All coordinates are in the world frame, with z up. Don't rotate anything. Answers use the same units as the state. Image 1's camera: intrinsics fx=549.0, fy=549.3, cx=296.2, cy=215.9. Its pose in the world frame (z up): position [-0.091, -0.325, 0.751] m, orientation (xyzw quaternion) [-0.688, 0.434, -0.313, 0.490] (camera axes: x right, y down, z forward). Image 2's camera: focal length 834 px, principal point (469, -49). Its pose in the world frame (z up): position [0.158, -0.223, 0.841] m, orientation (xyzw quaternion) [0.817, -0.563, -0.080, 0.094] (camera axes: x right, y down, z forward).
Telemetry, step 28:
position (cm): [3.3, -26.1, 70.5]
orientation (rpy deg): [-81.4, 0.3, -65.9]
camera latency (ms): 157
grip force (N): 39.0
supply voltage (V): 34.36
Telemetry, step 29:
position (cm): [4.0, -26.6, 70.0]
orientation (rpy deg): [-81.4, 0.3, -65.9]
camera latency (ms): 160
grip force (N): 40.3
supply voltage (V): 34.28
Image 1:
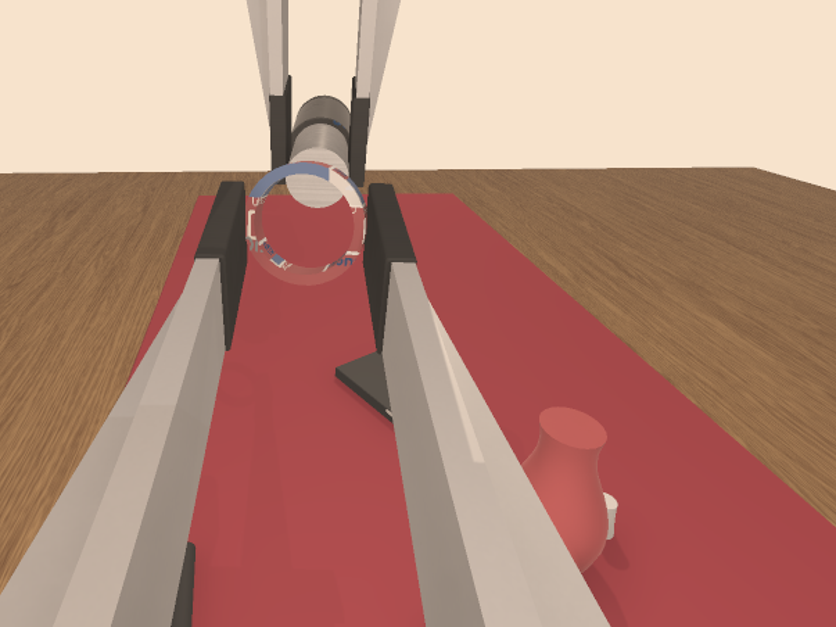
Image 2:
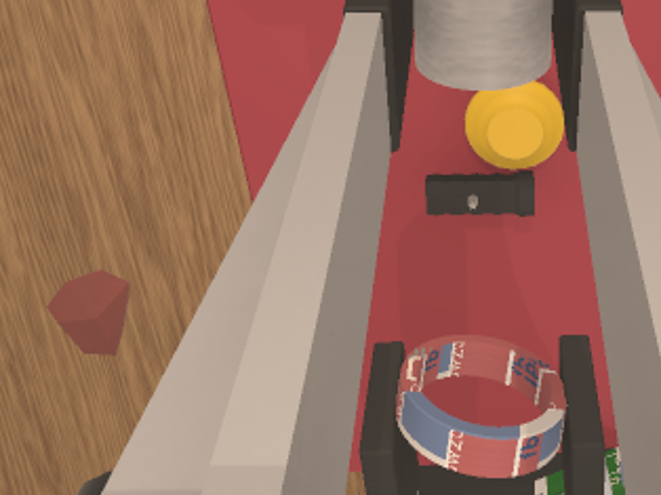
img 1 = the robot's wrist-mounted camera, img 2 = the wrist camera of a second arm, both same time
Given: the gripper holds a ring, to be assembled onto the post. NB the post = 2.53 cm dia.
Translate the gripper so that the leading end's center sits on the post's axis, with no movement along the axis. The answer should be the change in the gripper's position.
[0.1, 0.0, -1.0]
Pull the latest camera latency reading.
160 ms
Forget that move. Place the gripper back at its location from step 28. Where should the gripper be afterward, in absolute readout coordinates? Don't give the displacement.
[3.3, -26.1, 70.5]
